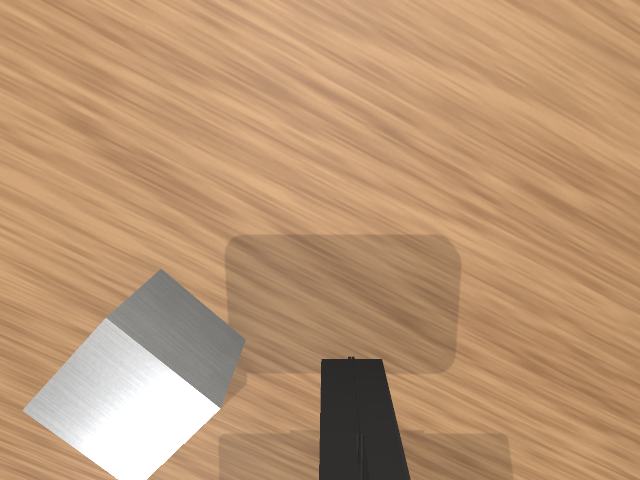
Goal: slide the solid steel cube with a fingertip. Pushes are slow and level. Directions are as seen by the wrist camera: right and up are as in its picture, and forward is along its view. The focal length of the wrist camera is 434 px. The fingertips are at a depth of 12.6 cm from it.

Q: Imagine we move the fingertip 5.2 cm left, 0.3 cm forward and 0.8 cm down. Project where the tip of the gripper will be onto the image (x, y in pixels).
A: [173, 400]

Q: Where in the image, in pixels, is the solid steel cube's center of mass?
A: [148, 370]

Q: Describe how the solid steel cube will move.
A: It slides, and turns clockwise by about 25° (seen from above).

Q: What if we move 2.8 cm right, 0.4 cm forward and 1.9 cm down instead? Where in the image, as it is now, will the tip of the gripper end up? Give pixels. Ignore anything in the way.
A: [444, 433]
